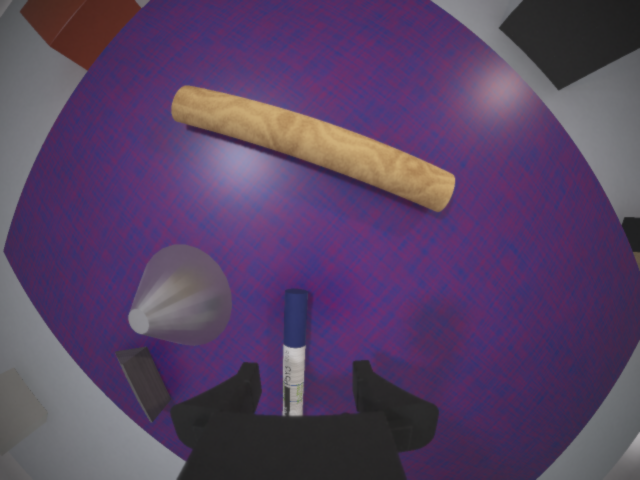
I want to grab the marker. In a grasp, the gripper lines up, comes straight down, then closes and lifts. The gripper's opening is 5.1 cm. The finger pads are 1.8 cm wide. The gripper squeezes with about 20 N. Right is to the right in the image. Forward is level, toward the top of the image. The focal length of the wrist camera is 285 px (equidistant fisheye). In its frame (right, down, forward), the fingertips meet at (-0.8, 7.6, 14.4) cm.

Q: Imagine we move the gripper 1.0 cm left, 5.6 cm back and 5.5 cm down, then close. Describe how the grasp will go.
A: It's held firmly, and lifts cleanly.

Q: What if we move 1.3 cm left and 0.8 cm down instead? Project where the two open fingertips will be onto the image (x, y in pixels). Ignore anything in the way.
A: (241, 369) and (327, 369)

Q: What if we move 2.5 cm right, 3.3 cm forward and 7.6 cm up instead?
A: (290, 419) and (469, 399)

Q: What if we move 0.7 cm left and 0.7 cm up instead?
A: (246, 383) and (341, 383)

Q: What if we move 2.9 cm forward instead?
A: (256, 330) and (354, 328)

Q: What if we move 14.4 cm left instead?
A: (75, 345) and (124, 356)

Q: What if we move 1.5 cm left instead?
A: (233, 375) and (324, 377)

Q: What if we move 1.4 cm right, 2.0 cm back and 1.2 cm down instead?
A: (288, 395) and (371, 392)

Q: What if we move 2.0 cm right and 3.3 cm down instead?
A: (299, 354) and (376, 350)
